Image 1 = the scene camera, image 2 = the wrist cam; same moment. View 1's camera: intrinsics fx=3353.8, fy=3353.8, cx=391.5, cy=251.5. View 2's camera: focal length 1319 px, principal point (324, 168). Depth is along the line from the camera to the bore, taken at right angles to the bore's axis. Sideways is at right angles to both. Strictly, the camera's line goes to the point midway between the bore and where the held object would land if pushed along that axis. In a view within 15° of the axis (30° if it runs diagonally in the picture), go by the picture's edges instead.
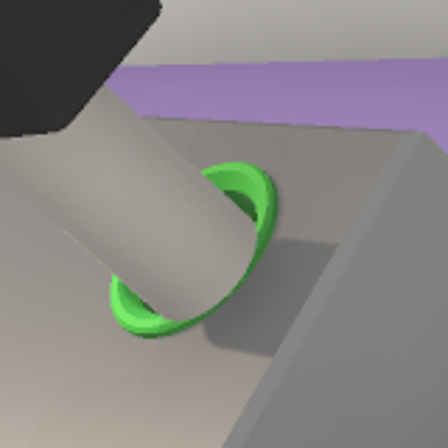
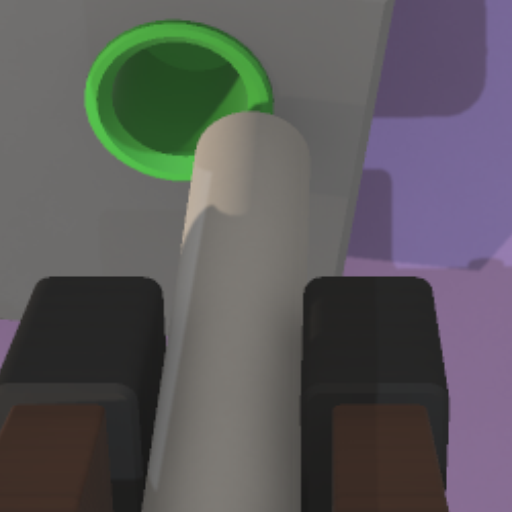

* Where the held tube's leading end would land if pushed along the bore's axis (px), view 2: (253, 145)
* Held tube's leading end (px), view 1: (205, 266)
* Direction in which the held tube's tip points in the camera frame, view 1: [0.60, 0.57, 0.56]
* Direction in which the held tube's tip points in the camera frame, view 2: [0.01, -0.59, 0.81]
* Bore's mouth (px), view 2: (178, 107)
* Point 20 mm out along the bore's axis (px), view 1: (41, 111)
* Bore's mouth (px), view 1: (188, 244)
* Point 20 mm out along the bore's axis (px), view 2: (158, 232)
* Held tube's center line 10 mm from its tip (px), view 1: (131, 200)
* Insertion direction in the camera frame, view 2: [0.00, -0.58, 0.81]
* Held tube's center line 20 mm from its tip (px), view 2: (241, 290)
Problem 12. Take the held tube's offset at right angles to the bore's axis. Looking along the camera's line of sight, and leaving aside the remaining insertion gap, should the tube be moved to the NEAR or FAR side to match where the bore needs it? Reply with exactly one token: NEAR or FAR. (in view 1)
FAR
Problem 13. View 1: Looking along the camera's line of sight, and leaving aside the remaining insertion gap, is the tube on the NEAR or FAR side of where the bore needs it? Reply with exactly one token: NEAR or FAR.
NEAR
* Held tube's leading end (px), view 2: (252, 159)
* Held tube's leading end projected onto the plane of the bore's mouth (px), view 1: (223, 282)
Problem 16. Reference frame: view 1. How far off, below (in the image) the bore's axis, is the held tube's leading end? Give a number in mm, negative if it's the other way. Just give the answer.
0.4
